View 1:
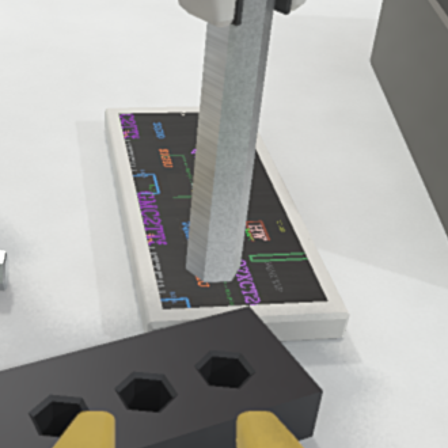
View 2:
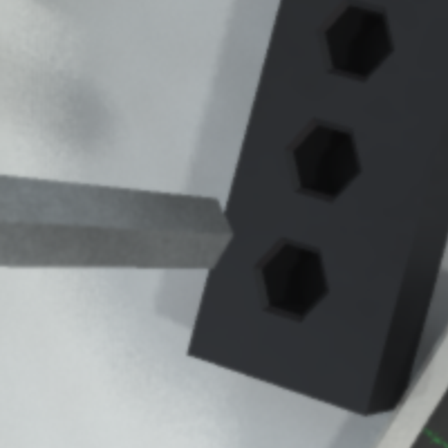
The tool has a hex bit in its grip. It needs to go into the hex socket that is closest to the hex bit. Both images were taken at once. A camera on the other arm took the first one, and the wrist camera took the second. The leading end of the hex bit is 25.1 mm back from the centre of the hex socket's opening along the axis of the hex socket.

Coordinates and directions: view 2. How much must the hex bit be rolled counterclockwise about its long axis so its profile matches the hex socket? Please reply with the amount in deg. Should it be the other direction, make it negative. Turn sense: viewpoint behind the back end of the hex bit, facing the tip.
-12
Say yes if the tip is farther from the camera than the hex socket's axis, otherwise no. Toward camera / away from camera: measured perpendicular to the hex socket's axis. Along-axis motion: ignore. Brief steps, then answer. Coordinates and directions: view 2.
View 2: tip at [199, 232], hex socket at [290, 279]
View 1: tip at [212, 270], hex socket at [224, 368]
Let g be the gap along the axis, d the offset away from view 2's camera, and s the offset downward in view 2
s ≈ -5.3 mm
In view 2 it looks 10.6 mm out along the axis: 0.46 g + 0.89 d + 0.03 s = 10.6
In view 1 it looks 16.6 mm out along the axis: 0.75 g - 0.46 d + 0.48 s = 16.6
Solving: g = 25.0 mm, d = -0.8 mm
So: No
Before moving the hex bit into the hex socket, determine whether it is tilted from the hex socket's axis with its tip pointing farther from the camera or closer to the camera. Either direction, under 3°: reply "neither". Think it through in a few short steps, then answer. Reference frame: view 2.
If it were straight, the hex bit would be seen about 31° from end-on
It's seen about 31° from end-on
Its back end leans 31 - 31 = 0°
So: neither
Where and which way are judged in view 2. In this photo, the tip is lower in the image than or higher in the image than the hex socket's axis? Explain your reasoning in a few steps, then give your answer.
Tip at [199, 232], hex socket at [290, 279]
Gap along the axis ≈ 25.1 mm
Pushed straight in, it lands at [298, 240]
Its miss has a component of 38.9 px up in the image
Scale that way ≈ 7.38 px/mm
Offset = 38.9 / 7.38 = 5.3 mm
So: Higher
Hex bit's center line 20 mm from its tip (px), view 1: [224, 166]
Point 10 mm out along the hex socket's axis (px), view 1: [230, 329]
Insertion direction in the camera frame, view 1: [-0.04, 0.78, 0.62]
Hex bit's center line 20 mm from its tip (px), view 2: [96, 226]
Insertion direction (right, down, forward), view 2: [0.29, 0.03, 0.96]
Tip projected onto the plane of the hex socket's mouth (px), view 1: [201, 377]
